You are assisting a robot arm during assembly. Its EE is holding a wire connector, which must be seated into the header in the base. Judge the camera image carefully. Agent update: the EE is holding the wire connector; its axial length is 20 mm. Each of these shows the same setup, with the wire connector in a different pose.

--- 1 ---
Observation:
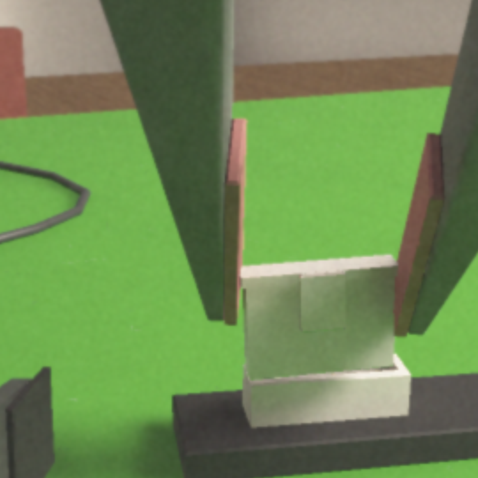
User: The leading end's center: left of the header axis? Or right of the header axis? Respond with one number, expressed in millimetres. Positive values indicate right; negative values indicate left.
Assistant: -1.3
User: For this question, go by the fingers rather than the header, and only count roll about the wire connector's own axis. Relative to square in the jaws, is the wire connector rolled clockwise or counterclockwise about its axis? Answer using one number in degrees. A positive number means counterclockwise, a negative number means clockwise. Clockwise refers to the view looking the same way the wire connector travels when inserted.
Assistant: 11
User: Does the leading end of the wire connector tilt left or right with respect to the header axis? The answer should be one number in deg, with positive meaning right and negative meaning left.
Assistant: 3

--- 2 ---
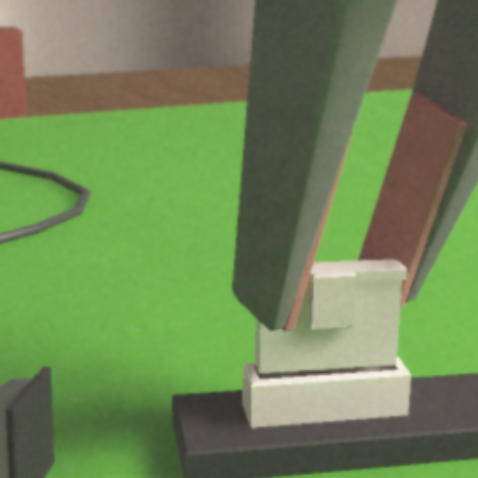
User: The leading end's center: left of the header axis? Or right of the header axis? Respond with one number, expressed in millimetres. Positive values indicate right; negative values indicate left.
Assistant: -0.2
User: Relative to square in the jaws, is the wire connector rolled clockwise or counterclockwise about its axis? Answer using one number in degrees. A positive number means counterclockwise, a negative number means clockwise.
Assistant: -28
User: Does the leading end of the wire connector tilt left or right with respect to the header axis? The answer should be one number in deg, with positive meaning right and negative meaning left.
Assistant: 0
